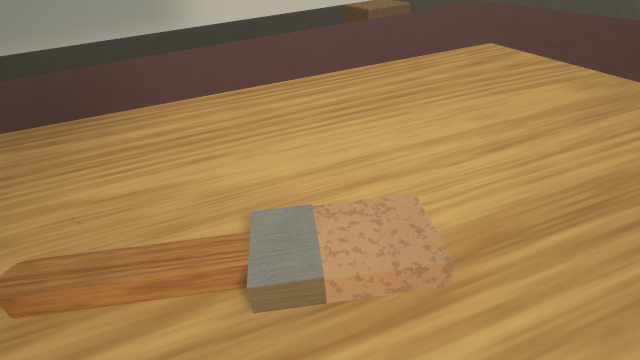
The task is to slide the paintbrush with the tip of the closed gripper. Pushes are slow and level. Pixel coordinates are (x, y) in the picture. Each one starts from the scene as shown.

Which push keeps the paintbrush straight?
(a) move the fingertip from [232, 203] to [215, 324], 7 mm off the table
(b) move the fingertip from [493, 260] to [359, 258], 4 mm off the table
(b)

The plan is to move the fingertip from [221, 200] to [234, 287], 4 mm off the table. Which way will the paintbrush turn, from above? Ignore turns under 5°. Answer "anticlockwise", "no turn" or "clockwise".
anticlockwise

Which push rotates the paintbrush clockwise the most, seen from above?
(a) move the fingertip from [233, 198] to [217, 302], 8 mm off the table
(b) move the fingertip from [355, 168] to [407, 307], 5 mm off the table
(b)

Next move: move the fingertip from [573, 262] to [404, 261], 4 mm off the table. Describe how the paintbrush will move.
It slides along with almost no turn.
